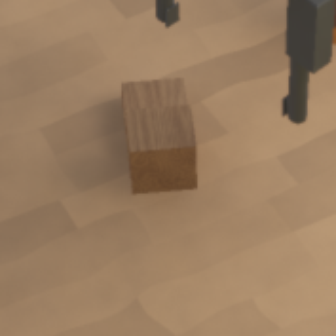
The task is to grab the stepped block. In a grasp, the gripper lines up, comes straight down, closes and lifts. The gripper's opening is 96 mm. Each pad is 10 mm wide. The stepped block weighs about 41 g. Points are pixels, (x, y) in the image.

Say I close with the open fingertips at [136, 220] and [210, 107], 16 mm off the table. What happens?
It's held firmly, and lifts cleanly.
